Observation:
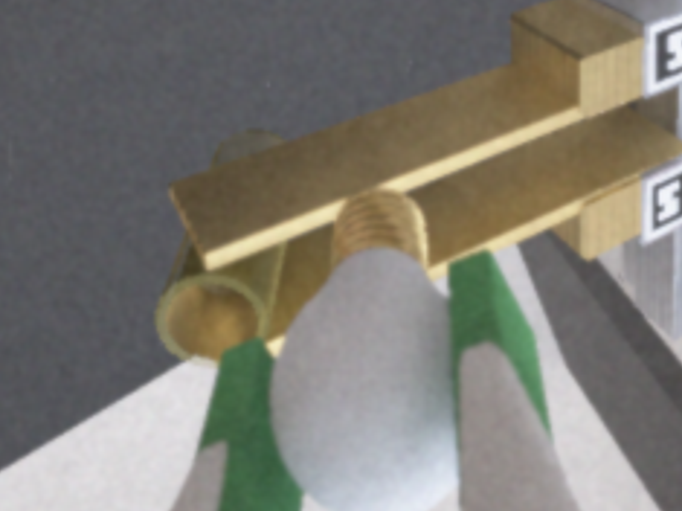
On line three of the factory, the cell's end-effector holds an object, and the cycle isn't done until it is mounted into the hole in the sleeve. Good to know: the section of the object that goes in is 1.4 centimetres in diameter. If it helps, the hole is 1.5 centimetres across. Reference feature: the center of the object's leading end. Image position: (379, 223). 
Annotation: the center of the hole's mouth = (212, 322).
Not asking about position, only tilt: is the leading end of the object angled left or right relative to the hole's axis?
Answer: left
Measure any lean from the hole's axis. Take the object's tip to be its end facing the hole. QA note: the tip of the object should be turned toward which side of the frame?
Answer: Right
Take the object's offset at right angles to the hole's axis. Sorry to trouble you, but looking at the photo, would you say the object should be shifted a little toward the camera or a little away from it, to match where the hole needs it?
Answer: away
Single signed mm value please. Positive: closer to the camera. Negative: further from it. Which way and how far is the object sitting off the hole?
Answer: 25.6
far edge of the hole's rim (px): (206, 359)
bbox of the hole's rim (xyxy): [165, 283, 258, 359]
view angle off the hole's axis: 44.3°
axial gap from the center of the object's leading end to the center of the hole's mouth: 2.8 mm
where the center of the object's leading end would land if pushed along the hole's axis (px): (379, 212)
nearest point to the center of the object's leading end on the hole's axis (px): (208, 335)
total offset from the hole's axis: 34.4 mm
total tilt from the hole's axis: 2.2°
